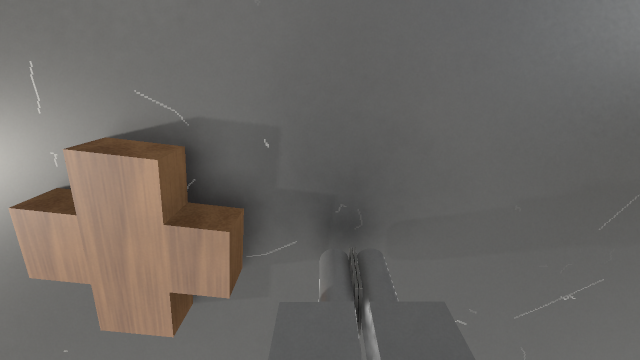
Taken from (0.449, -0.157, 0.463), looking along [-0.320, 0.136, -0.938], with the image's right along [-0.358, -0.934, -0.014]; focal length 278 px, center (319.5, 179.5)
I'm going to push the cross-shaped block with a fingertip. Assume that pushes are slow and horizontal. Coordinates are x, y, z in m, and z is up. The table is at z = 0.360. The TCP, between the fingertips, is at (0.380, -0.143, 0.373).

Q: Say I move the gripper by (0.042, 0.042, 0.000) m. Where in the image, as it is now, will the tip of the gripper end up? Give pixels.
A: (204, 211)

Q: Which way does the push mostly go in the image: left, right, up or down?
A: left

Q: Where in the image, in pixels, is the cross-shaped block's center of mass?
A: (141, 241)

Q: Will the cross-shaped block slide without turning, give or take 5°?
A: No
